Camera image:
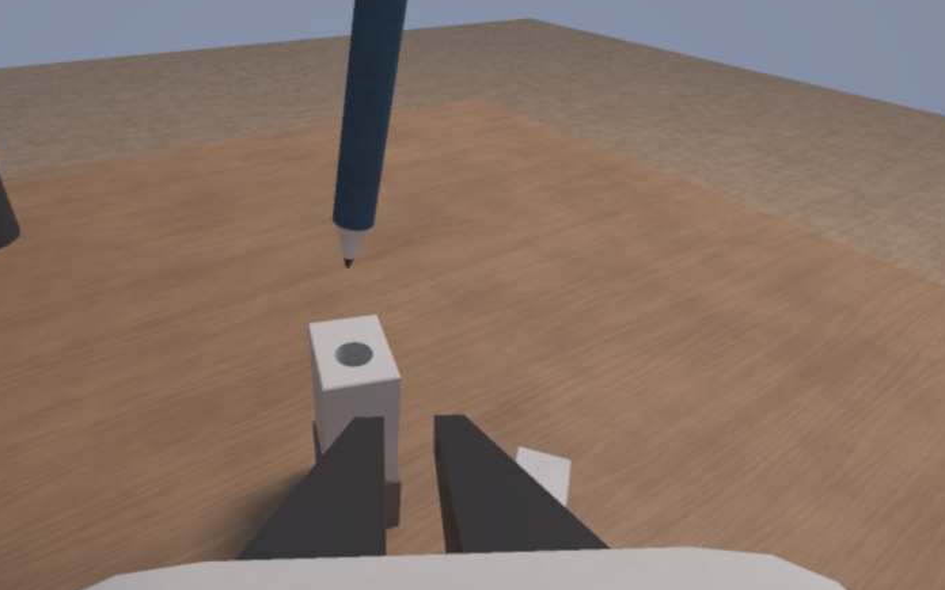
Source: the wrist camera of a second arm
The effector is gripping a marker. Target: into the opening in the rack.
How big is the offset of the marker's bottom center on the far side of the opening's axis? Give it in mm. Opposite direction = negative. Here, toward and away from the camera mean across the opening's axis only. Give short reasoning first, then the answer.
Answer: Bottom at [347, 267], opening at [354, 354]
Gap along the axis ≈ 32.2 mm
Pushed straight in, it lands at [349, 347]
Its miss has a component of 6.9 px to the far side
Scale that way ≈ 1.9 px/mm
Offset = 6.9 / 1.9 = 3.6 mm
Answer: 3.6
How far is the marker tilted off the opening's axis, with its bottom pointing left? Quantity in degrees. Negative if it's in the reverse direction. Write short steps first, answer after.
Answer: Bottom at [347, 267]
50 mm back along its center line: [367, 104]
If it were straight, that would be at [342, 102]
The difference has a component of 25.0 px right
At about 3.87 px/mm, that's 25.0 / 3.87 = 6.5 mm
Its tail end leans asin(6.5 / 50) = 7° that way, so its bottom points left
Answer: 7
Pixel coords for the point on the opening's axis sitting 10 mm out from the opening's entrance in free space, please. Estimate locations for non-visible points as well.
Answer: [353, 330]
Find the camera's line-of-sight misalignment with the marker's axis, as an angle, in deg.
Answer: 58°
